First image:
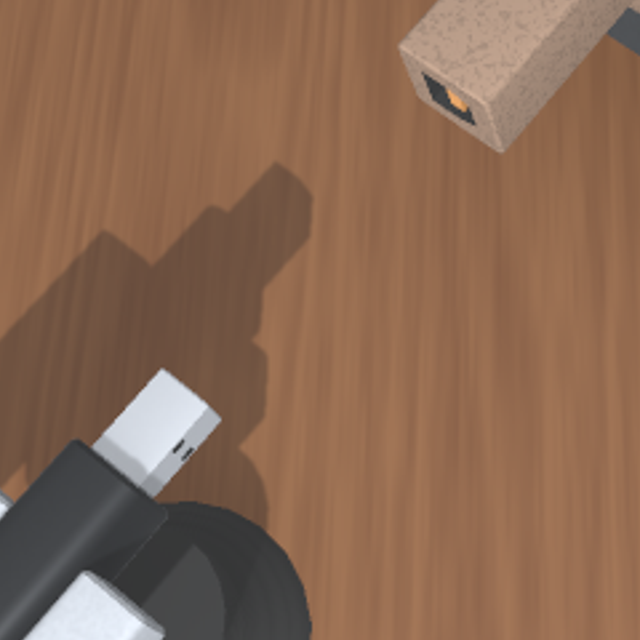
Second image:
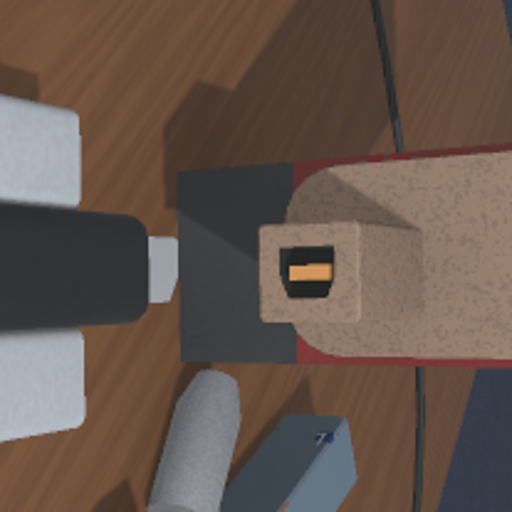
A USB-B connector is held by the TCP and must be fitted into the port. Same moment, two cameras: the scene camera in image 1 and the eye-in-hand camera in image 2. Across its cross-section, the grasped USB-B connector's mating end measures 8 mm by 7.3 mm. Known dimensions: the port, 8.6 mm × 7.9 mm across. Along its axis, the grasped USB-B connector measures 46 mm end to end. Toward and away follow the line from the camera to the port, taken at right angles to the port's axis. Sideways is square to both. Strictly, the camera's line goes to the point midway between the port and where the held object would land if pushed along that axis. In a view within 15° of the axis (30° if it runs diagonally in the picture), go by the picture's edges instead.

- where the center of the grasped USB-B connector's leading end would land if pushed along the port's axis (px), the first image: x=451, y=102
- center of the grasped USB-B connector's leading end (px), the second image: x=148, y=271
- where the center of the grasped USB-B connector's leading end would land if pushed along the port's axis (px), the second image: x=306, y=273
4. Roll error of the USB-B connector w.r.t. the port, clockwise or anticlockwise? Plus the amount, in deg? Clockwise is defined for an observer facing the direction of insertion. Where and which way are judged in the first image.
0°
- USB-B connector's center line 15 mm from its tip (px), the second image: x=79, y=269
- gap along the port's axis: 48 mm
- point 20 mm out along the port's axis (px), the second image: x=250, y=271
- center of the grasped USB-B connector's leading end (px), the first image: x=194, y=394
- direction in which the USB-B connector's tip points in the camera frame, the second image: [0.59, 0.00, 0.81]
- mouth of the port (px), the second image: x=307, y=272
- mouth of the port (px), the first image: x=450, y=101
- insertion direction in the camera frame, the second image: [0.59, 0.00, 0.81]
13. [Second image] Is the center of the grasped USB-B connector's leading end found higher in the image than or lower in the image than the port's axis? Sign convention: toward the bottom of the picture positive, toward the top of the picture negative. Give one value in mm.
0
